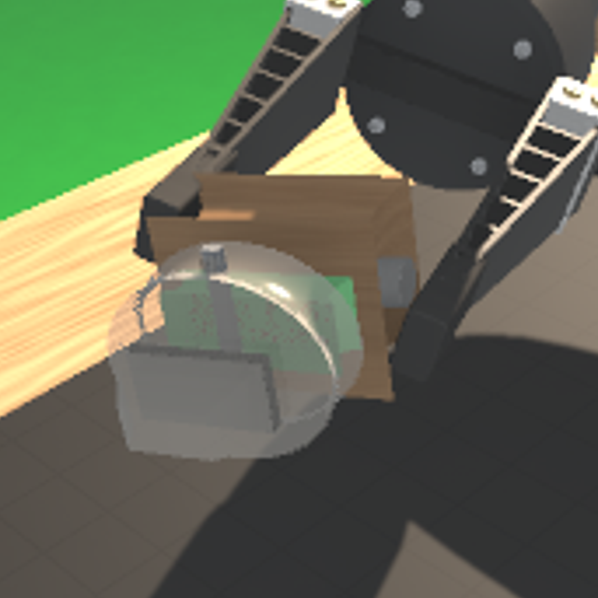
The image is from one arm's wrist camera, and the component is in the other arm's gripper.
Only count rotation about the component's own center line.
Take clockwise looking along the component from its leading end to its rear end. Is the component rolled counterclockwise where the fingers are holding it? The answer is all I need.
Yes
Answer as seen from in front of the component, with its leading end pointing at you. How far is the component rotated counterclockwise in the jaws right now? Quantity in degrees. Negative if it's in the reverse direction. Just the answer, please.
23
